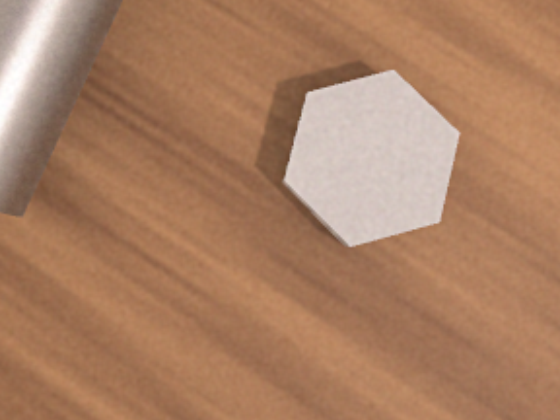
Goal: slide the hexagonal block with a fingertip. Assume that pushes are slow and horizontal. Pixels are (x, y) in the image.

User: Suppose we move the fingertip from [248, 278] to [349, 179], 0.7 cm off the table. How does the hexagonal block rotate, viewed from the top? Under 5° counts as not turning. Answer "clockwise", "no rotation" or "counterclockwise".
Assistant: no rotation
